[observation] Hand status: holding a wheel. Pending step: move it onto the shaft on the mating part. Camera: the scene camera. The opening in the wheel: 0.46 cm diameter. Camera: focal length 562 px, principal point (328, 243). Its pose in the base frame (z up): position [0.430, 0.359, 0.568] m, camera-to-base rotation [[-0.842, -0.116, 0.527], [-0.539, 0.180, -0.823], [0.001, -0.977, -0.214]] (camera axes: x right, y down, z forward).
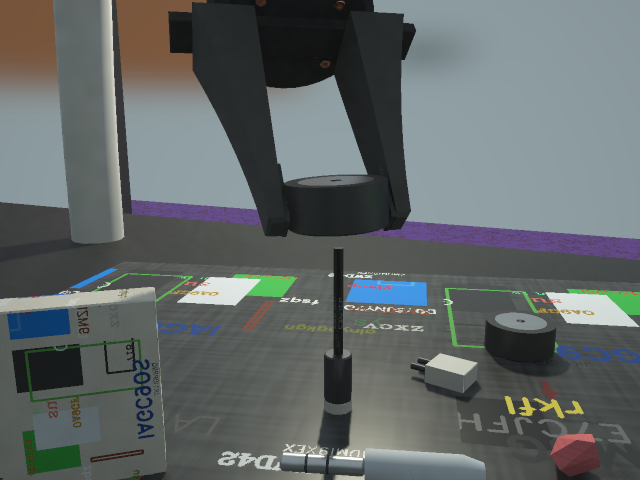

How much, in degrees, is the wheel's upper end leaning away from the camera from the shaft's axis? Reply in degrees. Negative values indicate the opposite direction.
-0.8
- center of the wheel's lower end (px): (338, 225)

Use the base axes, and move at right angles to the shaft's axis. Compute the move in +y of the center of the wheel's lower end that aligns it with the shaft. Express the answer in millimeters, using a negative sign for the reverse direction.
-22.0
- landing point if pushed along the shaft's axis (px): (337, 263)

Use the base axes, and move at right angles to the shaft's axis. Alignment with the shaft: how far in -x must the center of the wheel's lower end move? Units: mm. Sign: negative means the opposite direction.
-13.3
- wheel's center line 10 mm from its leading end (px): (336, 198)

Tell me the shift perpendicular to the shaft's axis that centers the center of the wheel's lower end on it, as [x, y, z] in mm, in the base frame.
[13.3, -22.0, 0.0]

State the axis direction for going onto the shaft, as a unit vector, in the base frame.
[0.00, 0.00, -1.00]

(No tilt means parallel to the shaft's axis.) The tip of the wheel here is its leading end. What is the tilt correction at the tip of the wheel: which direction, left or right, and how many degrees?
Left, 3.1°
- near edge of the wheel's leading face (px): (338, 236)
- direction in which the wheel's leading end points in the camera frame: [0.05, 0.97, 0.23]
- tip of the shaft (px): (338, 247)
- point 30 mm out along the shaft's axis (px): (338, 175)

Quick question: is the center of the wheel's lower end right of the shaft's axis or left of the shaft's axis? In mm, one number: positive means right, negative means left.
-0.2

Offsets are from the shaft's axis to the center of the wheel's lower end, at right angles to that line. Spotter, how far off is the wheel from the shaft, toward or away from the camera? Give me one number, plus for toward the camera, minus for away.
+25.7 mm

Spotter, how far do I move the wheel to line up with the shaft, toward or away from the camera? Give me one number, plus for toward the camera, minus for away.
-25.7 mm
